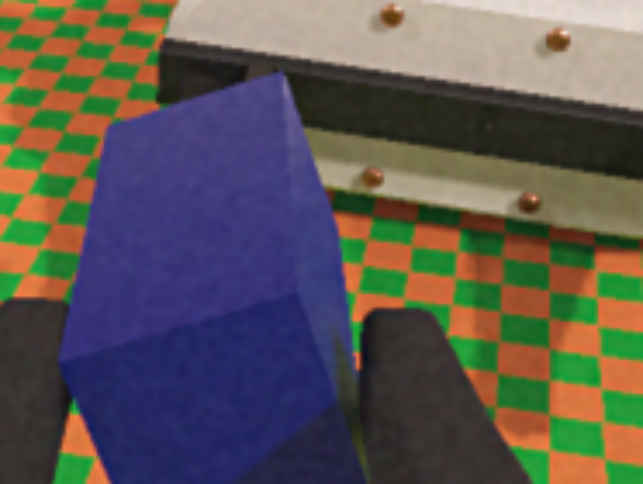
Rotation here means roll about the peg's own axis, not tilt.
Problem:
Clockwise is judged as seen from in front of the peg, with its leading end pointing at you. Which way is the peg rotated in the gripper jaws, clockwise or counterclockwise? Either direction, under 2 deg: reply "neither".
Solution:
clockwise
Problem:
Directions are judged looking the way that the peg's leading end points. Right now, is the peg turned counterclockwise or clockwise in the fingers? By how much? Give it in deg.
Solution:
counterclockwise, 20 deg
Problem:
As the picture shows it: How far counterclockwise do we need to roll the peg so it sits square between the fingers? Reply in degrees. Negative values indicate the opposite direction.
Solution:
-20
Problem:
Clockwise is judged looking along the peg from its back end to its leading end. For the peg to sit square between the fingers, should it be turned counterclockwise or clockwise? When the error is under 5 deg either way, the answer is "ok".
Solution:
clockwise
